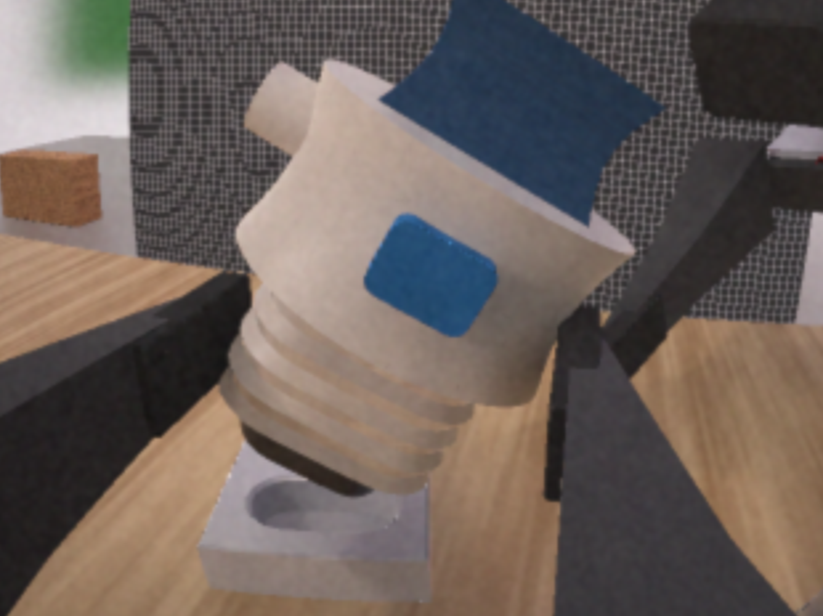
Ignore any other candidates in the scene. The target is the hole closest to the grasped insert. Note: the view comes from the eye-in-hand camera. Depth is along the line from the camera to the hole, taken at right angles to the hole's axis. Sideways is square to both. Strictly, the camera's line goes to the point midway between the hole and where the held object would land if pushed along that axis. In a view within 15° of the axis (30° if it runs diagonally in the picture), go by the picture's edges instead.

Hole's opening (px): (322, 502)
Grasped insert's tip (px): (307, 454)
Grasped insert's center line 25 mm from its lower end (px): (363, 355)
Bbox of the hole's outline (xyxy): [249, 477, 397, 529]
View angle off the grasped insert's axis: 53°
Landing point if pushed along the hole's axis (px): (317, 523)

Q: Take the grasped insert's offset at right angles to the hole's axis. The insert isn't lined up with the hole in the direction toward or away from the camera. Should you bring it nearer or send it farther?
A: Farther

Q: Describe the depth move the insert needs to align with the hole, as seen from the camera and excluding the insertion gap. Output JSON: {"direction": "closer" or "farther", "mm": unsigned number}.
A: {"direction": "farther", "mm": 6.9}

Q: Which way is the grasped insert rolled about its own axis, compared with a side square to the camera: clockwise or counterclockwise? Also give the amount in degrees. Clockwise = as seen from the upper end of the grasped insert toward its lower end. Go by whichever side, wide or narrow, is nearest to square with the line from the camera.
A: 7° counterclockwise

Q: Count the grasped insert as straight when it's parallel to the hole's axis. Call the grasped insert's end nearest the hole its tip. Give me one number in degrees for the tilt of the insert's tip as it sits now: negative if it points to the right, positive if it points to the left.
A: +28°

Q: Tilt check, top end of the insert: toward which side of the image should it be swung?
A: Left

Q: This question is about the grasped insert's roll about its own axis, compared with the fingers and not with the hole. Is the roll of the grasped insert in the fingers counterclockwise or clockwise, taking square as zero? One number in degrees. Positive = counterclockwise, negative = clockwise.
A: 12
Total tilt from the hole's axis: 29°
